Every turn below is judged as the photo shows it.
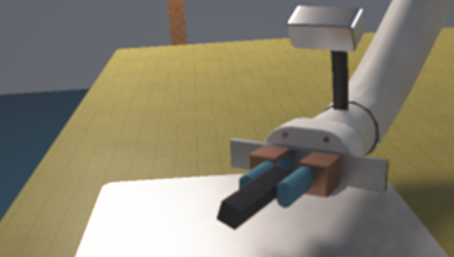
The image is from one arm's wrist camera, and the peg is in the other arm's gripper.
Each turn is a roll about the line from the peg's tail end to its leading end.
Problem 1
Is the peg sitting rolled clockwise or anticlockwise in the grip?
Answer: Clockwise
